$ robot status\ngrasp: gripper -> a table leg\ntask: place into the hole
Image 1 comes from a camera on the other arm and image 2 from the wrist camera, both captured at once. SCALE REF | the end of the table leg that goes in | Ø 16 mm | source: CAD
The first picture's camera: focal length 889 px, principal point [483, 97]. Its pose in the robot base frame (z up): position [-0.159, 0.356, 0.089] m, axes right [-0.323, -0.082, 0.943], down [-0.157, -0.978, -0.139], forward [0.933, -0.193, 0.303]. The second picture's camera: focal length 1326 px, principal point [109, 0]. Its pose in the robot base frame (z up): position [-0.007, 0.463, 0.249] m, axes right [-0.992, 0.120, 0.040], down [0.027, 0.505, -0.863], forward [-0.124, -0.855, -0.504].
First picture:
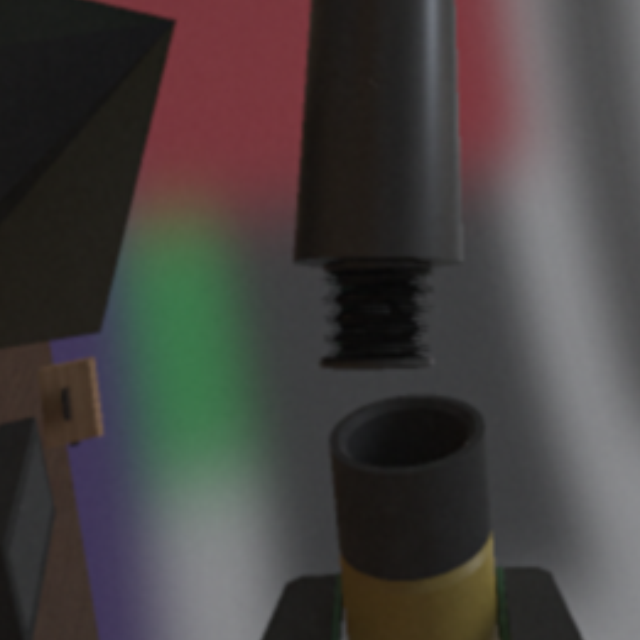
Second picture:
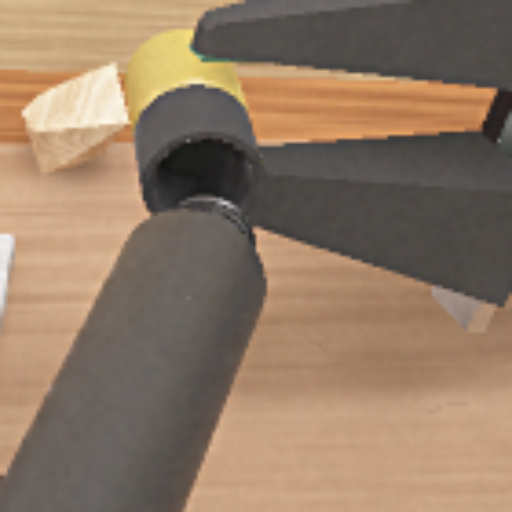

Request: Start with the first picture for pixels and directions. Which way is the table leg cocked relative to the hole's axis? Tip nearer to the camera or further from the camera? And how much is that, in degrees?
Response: 21.9° nearer
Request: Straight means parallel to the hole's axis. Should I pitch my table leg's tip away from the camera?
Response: Yes.
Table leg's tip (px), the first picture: [376, 367]
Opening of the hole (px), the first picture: [407, 430]
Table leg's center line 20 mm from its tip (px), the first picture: [379, 218]
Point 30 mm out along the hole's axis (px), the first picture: [391, 218]
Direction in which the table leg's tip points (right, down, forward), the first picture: [0.01, 0.97, -0.26]
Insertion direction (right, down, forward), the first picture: [0.06, 0.99, 0.13]
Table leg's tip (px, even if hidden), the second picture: [210, 237]
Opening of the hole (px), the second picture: [203, 184]
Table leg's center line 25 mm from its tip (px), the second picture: [175, 315]
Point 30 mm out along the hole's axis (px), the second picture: [230, 303]
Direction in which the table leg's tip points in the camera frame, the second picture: [0.27, -0.29, 0.92]
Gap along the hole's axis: 10 mm
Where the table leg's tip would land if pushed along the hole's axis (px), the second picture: [202, 201]
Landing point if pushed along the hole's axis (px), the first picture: [382, 436]
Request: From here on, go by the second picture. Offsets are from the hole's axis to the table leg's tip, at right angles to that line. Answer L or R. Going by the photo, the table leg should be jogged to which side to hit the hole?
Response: R
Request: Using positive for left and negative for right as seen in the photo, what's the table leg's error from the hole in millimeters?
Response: +1 mm
